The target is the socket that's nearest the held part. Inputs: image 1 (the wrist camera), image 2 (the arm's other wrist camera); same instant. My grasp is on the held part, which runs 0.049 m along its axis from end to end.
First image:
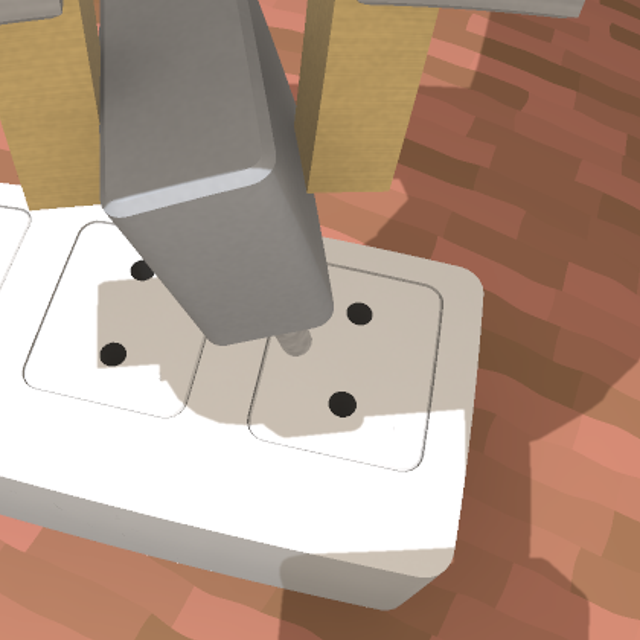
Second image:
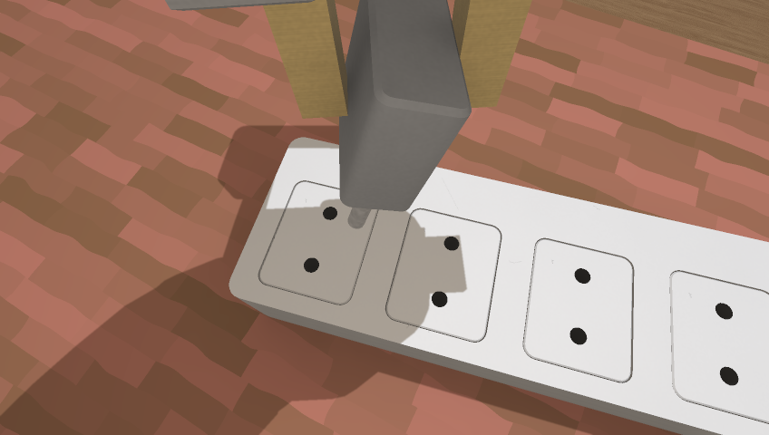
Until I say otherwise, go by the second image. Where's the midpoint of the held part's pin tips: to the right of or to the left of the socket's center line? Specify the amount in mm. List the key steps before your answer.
Lower end at (354, 190), socket at (321, 238)
Gap along the axis ≈ 28.6 mm
Pushed straight in, it lands at (361, 230)
Its miss has a component of 41.0 px to the right
Scale that way ≈ 3.02 px/mm
Offset = 41.0 / 3.02 = 13.6 mm
=> right, 13.6 mm
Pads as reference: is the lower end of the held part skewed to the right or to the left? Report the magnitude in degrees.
left, 18 degrees
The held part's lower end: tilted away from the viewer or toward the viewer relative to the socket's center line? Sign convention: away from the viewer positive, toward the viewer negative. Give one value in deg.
0
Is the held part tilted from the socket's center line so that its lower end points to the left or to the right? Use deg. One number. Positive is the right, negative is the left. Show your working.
Lower end at (354, 190)
30 mm back along its center line: (384, 112)
If it were straight, that would be at (342, 119)
The difference has a component of 43.3 px to the right
At about 4.96 px/mm, that's 43.3 / 4.96 = 8.7 mm
Its upper end leans asin(8.7 / 30) = 17° that way, so its lower end points to the left
=> -17
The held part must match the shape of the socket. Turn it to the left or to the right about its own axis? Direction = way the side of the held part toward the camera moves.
left
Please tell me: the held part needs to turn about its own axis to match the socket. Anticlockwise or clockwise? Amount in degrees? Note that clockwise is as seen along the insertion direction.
clockwise, 18 degrees
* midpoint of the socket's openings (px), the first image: (351, 357)
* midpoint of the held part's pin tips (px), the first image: (288, 283)
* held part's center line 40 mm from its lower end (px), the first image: (202, 107)
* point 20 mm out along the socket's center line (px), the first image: (368, 297)
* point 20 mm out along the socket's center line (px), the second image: (309, 213)
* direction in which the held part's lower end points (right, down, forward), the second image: [-0.27, 0.47, 0.84]
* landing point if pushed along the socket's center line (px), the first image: (278, 372)
